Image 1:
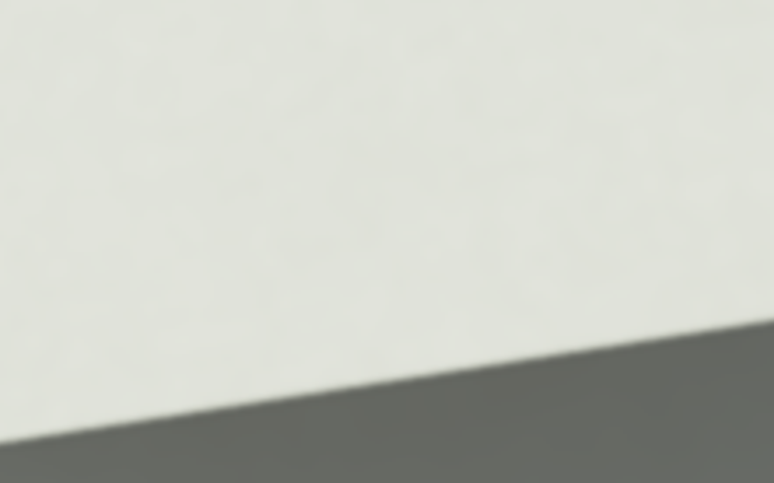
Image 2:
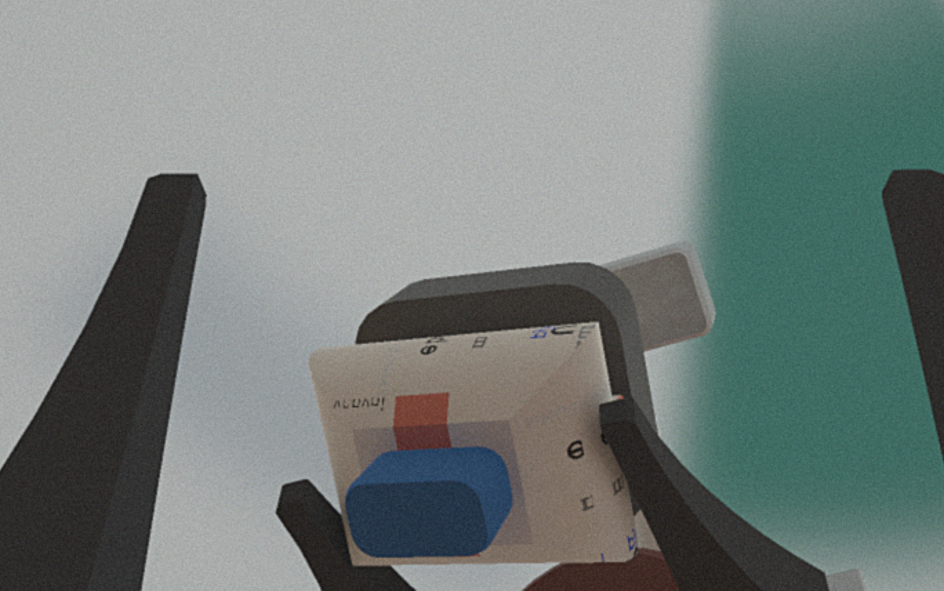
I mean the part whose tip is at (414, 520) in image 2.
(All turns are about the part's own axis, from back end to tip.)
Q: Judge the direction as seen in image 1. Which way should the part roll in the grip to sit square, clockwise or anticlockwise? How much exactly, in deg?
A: 8° clockwise

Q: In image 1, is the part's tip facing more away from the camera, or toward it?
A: Away

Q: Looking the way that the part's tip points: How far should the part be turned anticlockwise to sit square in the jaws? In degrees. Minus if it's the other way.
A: -8
